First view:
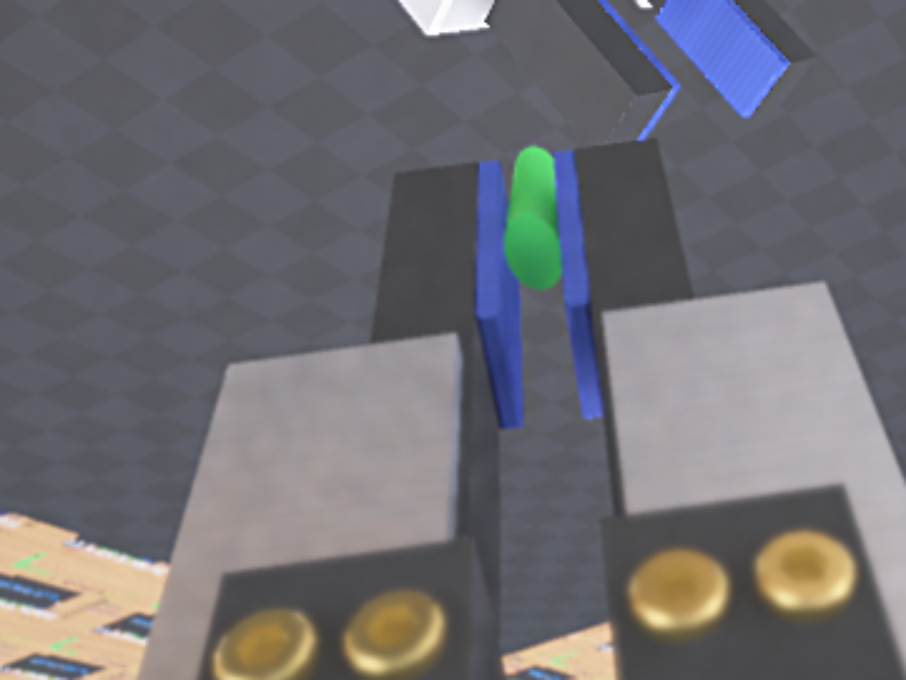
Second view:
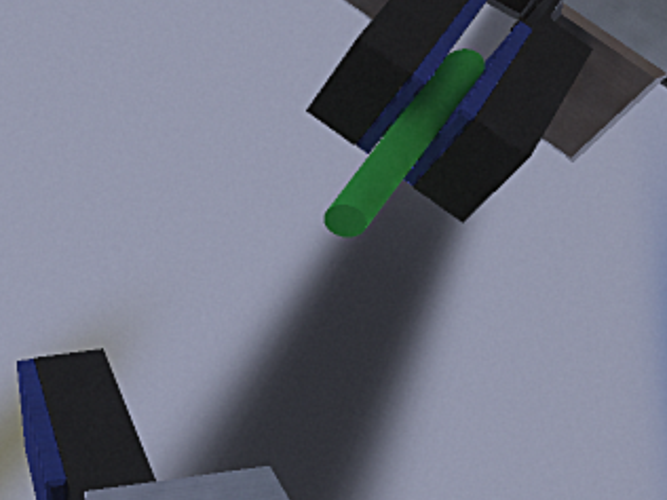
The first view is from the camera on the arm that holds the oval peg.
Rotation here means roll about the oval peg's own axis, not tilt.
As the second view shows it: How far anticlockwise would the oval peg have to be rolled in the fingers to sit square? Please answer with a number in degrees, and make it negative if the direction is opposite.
11
